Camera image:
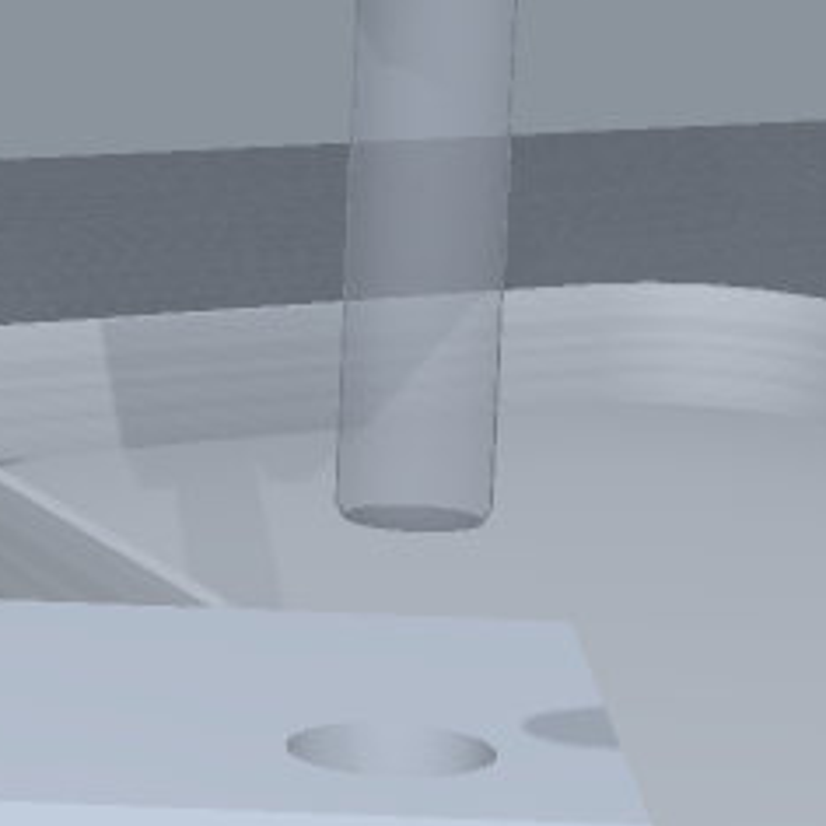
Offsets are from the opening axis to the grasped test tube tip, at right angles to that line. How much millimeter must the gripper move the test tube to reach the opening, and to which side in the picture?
1 mm to the left

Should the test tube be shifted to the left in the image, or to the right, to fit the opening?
It should be shifted to the left.

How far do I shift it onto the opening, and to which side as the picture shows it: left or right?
1 mm to the left
